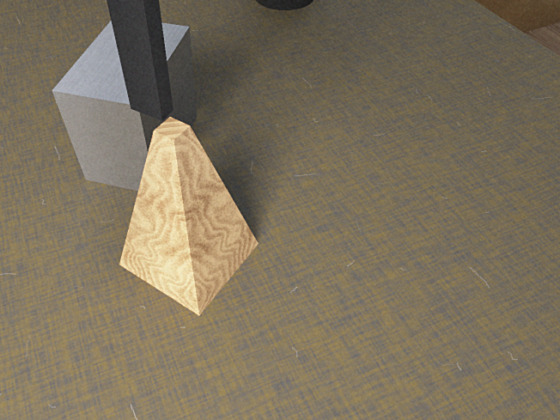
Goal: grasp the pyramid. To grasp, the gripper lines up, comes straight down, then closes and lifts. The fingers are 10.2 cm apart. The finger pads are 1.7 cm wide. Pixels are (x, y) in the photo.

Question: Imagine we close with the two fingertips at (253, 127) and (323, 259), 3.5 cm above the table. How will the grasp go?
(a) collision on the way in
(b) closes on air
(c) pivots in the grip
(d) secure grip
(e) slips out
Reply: b
